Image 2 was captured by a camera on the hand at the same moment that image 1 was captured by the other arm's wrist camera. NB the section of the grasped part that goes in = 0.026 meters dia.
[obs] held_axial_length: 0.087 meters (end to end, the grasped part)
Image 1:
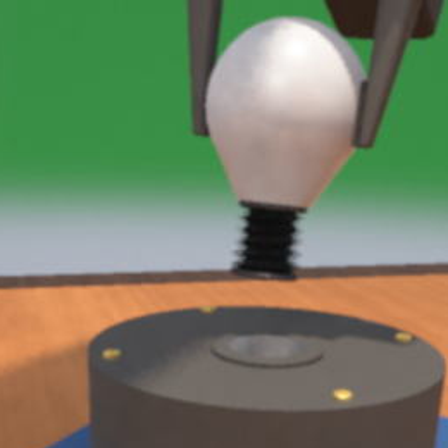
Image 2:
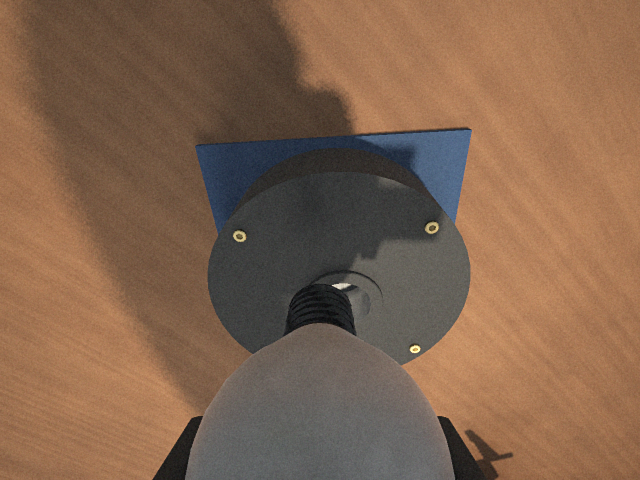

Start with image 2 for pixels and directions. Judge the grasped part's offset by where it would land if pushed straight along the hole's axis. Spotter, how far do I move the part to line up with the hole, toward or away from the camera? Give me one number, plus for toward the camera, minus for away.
-17 mm
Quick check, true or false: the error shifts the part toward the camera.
True
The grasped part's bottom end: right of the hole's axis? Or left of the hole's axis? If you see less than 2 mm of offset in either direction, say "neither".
Left
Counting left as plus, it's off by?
10 mm
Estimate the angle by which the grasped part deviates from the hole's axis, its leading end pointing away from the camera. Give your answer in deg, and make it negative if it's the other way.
9
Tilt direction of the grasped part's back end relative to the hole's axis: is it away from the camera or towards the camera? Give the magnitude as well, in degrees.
Towards, 9°
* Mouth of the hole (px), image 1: (267, 345)
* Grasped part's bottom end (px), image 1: (263, 277)
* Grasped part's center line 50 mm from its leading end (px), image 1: (283, 133)
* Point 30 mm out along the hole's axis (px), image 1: (272, 260)
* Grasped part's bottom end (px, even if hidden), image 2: (320, 309)
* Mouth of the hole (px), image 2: (342, 305)
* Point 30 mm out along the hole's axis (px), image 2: (346, 356)
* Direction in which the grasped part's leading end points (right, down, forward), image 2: [0.00, -0.37, 0.93]
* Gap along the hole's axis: 20 mm
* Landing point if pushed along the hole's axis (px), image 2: (320, 278)
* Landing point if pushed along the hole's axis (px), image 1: (260, 331)
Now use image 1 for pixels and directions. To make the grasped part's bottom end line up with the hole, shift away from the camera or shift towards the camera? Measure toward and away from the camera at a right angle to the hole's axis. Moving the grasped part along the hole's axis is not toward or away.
Towards
